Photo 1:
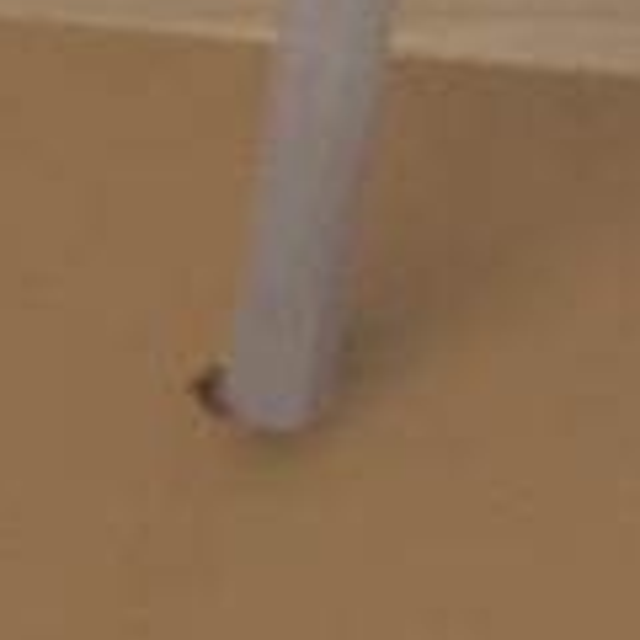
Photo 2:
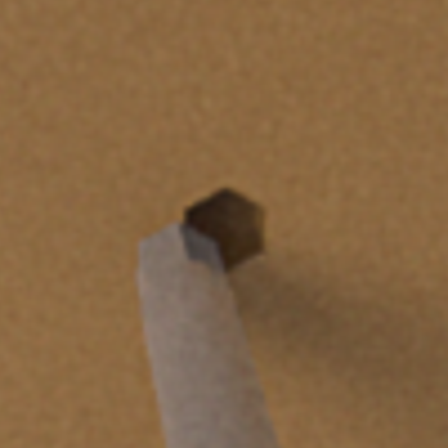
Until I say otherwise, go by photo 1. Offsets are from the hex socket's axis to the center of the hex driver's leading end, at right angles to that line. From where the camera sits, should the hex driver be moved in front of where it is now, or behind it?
behind
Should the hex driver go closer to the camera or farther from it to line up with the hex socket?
Farther
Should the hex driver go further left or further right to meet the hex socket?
left
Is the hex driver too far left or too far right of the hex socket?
right
